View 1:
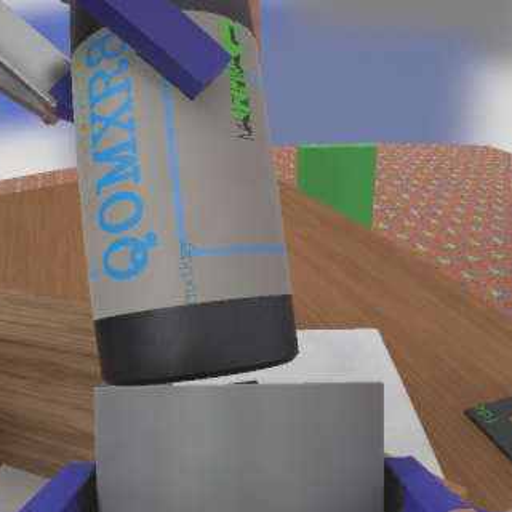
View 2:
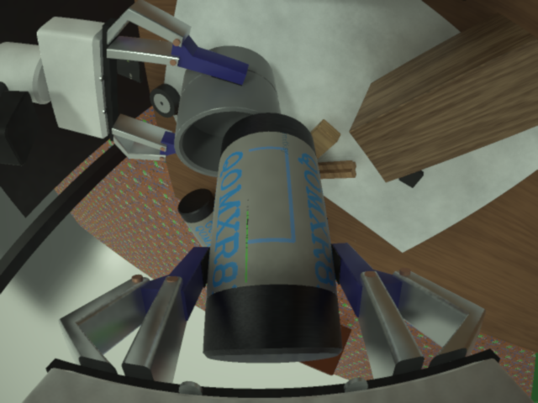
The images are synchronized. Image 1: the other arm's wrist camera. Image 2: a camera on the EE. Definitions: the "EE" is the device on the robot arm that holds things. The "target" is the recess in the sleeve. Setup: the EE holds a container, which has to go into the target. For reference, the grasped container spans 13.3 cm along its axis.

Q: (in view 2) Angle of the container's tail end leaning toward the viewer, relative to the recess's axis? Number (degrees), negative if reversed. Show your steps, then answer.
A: If it were straight, the container would be seen about 52° from end-on
It's seen about 44° from end-on
Its tail end leans 52 - 44 = 8° toward the viewer, so its leading end points away from the viewer
=> 8
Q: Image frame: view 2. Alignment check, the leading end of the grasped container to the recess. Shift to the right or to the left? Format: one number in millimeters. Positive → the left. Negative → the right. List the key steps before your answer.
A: Leading end at (267, 147), recess at (230, 148)
Gap along the axis ≈ 4.9 mm
Pushed straight in, it lands at (267, 142)
Its miss has a component of 37.4 px to the right
Scale that way ≈ 1.43 px/mm
Offset = 37.4 / 1.43 = 26.2 mm
=> 26.2
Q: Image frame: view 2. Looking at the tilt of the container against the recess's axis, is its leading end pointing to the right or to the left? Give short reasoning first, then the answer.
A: Leading end at (267, 147)
50 mm back along its center line: (269, 208)
If it were straight, that would be at (276, 213)
The difference has a component of 6.6 px to the left
At about 1.7 px/mm, that's 6.6 / 1.7 = 3.9 mm
Its tail end leans asin(3.9 / 50) = 4° that way, so its leading end points to the right
=> right
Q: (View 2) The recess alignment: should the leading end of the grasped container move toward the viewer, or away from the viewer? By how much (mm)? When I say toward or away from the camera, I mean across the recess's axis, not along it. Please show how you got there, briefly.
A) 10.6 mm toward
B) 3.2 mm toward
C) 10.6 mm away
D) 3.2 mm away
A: View 2: leading end at (267, 147), recess at (230, 148)
View 1: leading end at (200, 370), recess at (238, 384)
Let g be the gap along the axis, d the offset away from view 2's camera, and s the offset to the right in view 2
s ≈ 26.1 mm
In view 2 it looks 0.5 mm out along the axis: 0.78 g + 0.62 d - 0.05 s = 0.5
In view 1 it looks -11.9 mm across the axis (right is positive): 0.94 d - 0.34 s = -11.9
Solving: g = 4.9 mm, d = -3.2 mm
=> D
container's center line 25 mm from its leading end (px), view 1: (190, 292)
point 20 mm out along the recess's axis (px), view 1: (237, 312)
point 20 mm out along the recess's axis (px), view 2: (231, 171)
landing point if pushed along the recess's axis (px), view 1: (201, 385)
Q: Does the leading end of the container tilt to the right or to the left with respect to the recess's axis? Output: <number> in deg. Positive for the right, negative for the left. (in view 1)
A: 6
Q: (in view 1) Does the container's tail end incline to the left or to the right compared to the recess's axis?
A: left
